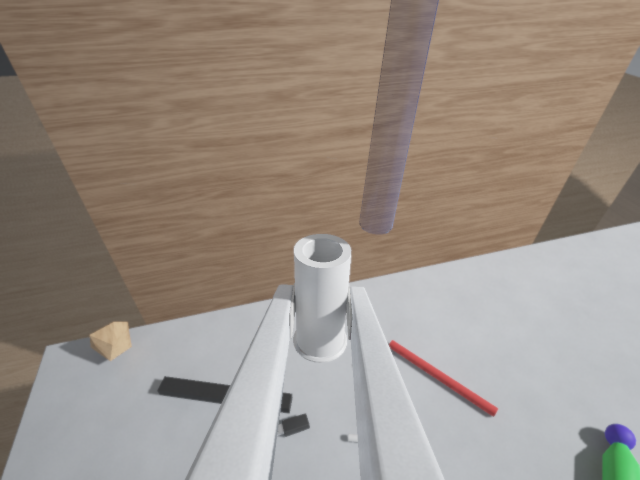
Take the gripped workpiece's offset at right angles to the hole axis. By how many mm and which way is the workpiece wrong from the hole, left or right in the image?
18 mm right
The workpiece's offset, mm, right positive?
18 mm
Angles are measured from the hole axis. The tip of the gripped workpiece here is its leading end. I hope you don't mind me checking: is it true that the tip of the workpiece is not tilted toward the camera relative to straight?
No
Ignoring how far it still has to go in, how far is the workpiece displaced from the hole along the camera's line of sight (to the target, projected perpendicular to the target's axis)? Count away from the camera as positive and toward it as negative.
+10 mm
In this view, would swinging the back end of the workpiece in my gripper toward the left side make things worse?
No
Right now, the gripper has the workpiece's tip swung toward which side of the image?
Left
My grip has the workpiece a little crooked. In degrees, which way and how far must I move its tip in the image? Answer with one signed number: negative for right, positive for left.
-2°
